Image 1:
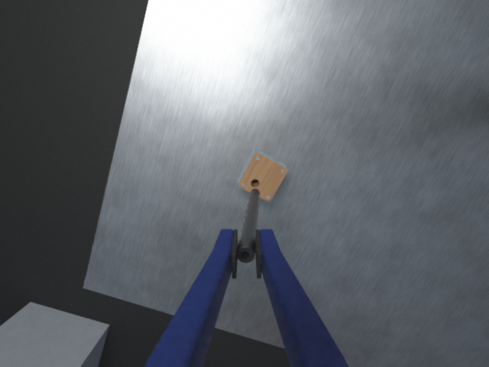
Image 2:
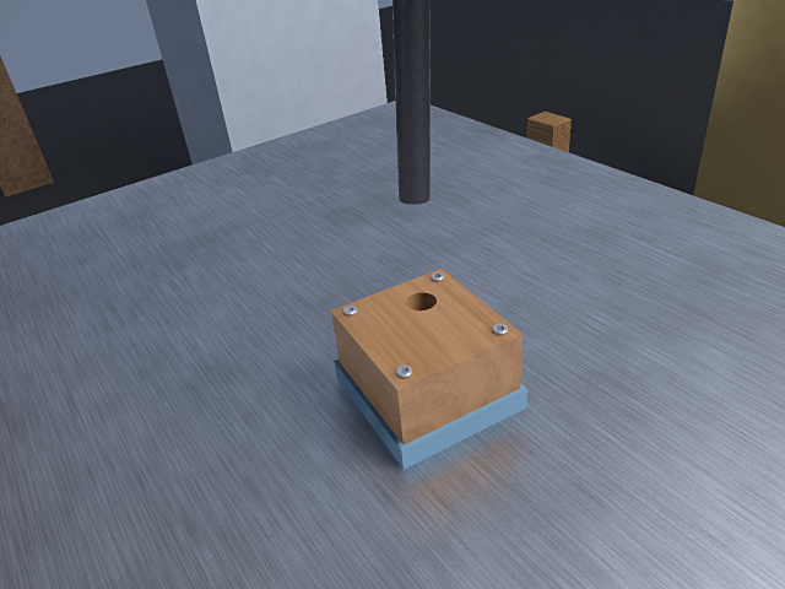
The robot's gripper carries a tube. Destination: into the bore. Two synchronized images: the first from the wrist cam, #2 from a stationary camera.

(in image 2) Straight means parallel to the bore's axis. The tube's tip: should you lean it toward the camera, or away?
away
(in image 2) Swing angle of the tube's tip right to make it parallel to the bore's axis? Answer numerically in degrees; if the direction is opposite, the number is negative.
3
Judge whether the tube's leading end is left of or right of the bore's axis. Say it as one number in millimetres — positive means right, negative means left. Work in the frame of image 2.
0.2
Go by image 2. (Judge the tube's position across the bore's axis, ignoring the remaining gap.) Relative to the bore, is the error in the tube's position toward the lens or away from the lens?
Away from the lens
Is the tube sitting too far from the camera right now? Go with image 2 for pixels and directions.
Yes
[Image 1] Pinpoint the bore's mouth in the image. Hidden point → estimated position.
(255, 183)
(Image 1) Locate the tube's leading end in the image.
(255, 192)
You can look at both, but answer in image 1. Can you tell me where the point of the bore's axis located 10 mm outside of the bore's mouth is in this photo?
(255, 185)
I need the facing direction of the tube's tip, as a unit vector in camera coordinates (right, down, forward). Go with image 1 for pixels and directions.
[0.08, -0.24, 0.97]
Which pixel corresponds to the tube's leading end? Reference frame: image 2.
(414, 198)
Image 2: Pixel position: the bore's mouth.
(421, 301)
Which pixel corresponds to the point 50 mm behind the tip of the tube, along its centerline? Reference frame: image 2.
(411, 40)
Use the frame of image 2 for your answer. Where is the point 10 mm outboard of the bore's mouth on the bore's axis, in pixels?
(419, 279)
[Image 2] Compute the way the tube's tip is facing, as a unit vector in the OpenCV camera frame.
[0.03, 0.85, 0.52]
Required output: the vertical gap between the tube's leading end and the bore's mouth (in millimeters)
41.5 mm
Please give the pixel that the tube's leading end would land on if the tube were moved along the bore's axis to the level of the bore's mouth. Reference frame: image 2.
(421, 298)
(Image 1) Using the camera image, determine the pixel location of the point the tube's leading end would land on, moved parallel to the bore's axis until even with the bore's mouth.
(253, 184)
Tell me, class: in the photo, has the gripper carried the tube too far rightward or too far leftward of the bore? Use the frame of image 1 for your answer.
It has carried it too far leftward.
